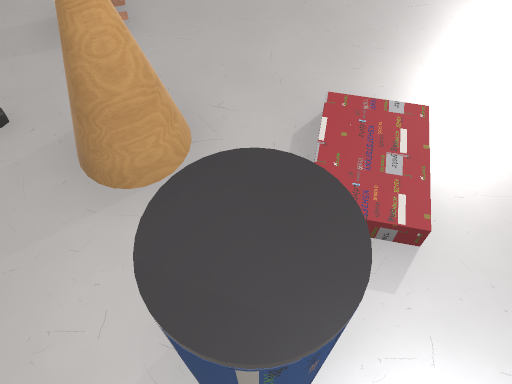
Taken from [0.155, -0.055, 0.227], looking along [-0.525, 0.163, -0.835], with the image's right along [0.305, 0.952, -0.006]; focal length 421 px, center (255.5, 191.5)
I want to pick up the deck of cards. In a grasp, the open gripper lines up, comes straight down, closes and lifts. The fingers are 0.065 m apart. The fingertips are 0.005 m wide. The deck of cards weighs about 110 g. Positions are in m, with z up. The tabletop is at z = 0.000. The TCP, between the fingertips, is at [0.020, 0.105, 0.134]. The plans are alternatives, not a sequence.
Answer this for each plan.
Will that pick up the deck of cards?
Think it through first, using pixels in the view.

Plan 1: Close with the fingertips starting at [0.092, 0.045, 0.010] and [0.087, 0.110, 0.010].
Open fingertips: [396, 270] and [493, 231]
Their height above the table: 0.010 m
Way in: clear.
Between the pads: nothing. They close 0.008 m to the side of it.
Answer: No.

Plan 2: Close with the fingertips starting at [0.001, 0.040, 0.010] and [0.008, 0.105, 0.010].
Open fingertips: [323, 150] and [415, 134]
Their height above the table: 0.010 m
Way in: a finger hits the deck of cards at [324, 143].
Answer: No.
